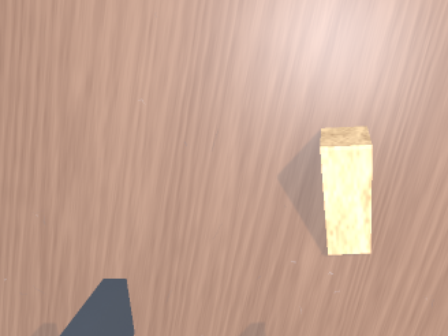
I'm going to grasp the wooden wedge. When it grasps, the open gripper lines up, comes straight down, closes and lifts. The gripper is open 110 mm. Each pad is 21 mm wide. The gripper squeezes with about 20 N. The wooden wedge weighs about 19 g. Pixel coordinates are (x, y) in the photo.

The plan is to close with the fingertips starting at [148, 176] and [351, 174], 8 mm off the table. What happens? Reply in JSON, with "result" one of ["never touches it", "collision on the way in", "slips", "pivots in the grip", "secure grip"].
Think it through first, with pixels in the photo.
Way in: a finger hits the wooden wedge at [356, 171].
Answer: {"result": "collision on the way in"}
